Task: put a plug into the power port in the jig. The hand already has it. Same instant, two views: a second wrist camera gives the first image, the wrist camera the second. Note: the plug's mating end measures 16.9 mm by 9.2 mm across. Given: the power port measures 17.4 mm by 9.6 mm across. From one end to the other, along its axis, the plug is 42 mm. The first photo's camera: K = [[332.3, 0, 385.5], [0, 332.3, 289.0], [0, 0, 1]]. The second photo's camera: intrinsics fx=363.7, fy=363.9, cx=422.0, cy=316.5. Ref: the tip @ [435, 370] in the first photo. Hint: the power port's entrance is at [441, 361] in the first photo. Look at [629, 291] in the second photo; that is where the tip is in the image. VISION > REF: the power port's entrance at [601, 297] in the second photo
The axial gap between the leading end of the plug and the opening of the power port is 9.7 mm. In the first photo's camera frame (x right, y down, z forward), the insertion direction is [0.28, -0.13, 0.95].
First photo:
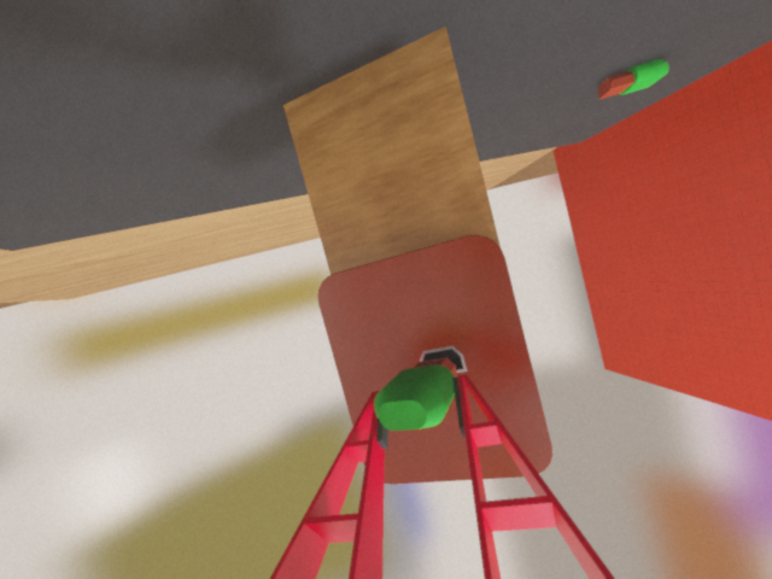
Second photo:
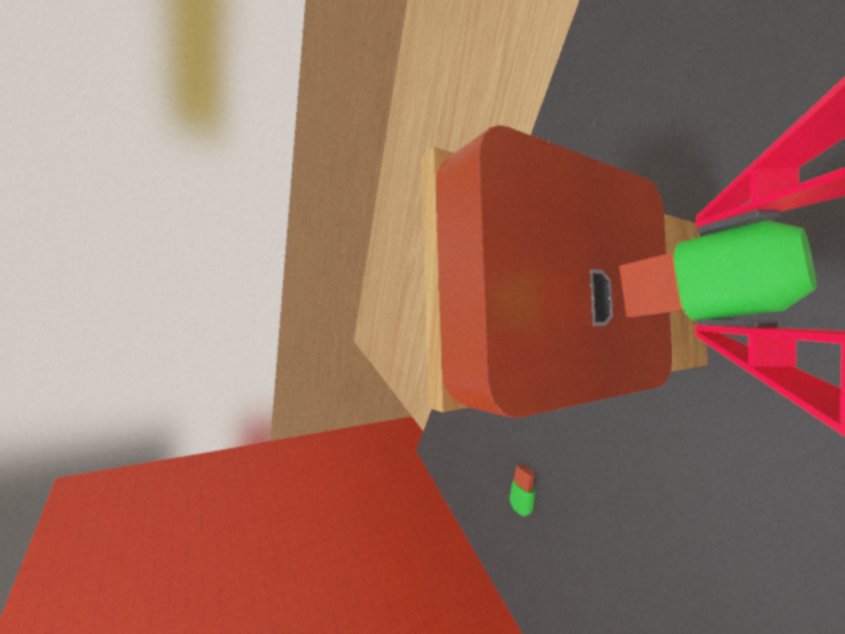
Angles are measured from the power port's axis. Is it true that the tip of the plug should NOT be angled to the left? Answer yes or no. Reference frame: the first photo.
no

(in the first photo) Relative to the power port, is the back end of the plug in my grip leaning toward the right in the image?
No

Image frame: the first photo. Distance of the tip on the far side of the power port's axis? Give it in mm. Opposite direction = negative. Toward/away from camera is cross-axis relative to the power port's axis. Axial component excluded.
0.6
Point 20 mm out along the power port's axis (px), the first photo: [434, 379]
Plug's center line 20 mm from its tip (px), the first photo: [422, 388]
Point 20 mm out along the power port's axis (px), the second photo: [662, 291]
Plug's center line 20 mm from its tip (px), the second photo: [700, 278]
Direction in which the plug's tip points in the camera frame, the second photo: [-0.57, 0.14, 0.81]
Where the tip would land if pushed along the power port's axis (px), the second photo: [601, 294]
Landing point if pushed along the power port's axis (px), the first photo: [438, 362]

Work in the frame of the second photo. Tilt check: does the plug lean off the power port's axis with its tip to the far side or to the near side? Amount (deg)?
3° to the near side
